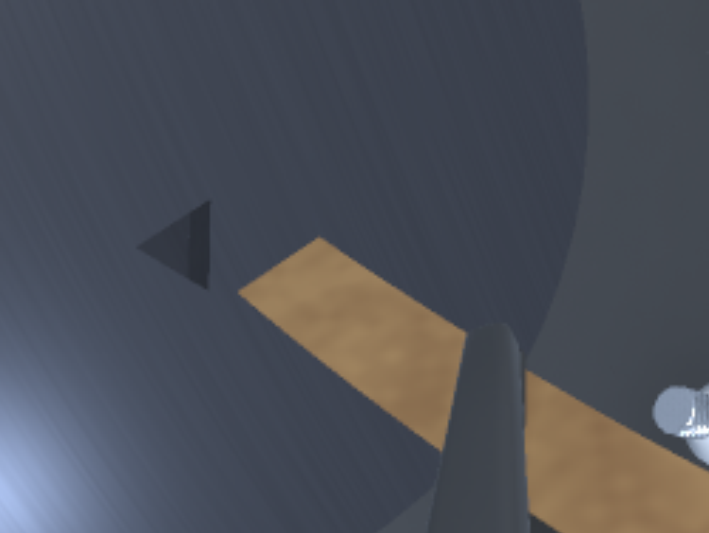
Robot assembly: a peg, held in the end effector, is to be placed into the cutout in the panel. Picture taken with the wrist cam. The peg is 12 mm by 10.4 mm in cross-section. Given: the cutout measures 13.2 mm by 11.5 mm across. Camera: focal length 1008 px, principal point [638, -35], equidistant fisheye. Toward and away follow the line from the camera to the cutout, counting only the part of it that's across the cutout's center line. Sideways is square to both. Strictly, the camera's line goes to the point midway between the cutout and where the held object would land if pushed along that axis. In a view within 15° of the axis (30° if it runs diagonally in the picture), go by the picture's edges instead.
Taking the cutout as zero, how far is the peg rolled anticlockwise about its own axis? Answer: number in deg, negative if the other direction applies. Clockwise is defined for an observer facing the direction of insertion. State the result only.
+1
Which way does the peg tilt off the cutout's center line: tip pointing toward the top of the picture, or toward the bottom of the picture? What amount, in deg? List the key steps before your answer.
Tip at [287, 286]
50 mm back along its center line: [630, 519]
If it were straight, that would be at [620, 401]
The difference has a component of 114.7 px toward the bottom of the picture
At about 11.74 px/mm, that's 114.7 / 11.74 = 9.8 mm
Its rear end leans asin(9.8 / 50) = 11° that way, so its tip points toward the top of the picture
Final answer: up, 11°
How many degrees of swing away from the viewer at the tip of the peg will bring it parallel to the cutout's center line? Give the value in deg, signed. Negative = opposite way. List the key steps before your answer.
If it were straight, the peg would be seen about 33° from end-on
It's seen about 44° from end-on
Its rear end leans 44 - 33 = 11° away from the viewer, so its tip points toward the viewer
Final answer: +11
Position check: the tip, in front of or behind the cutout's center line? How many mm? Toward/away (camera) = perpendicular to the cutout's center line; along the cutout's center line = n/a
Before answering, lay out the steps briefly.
Tip at [287, 286], cutout at [185, 246]
Gap along the axis ≈ 29.3 mm
Pushed straight in, it lands at [181, 241]
Its miss has a component of 5.6 px toward the viewer
Scale that way ≈ 6.41 px/mm
Offset = 5.6 / 6.41 = 0.9 mm
Final answer: in front, 0.9 mm
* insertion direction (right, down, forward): [-0.77, 0.04, 0.64]
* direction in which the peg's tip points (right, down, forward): [-0.79, -0.21, 0.58]
